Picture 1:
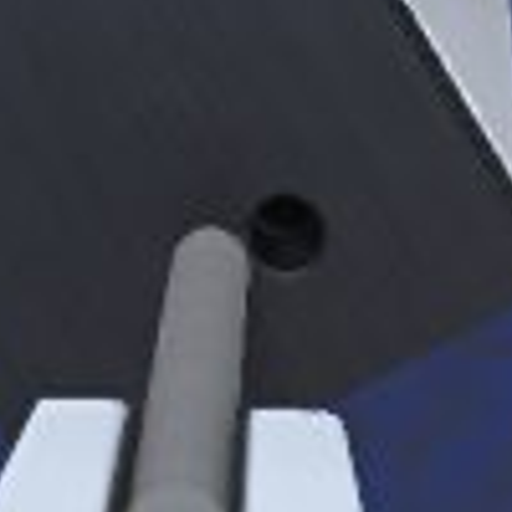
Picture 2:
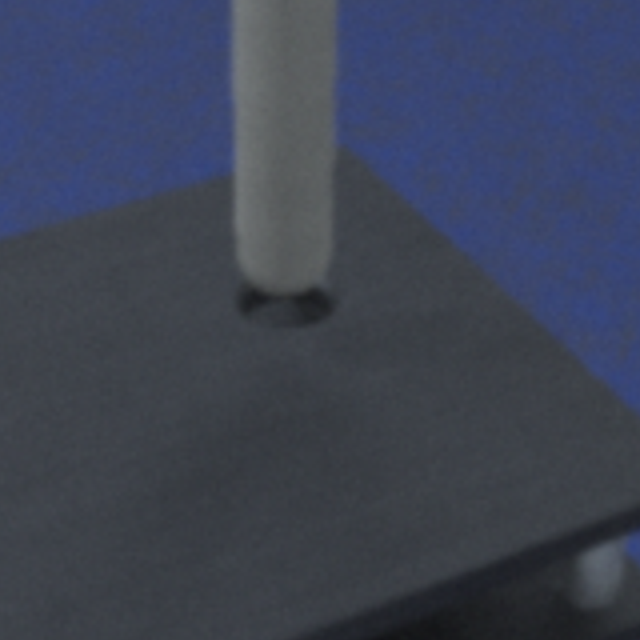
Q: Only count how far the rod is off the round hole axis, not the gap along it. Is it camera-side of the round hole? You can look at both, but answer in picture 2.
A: Yes.
